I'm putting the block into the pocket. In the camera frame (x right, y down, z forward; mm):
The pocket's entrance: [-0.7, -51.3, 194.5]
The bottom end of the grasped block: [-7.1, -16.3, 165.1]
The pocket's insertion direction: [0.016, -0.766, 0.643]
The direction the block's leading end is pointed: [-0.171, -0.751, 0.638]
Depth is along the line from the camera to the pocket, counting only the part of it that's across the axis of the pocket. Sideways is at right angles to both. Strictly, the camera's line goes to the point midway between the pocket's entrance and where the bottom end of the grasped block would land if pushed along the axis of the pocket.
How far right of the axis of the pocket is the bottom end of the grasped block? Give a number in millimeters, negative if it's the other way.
-5.6
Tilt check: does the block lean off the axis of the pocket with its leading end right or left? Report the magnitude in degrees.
left, 11°
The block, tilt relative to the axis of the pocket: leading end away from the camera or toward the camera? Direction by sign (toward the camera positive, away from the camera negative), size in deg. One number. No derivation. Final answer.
-1
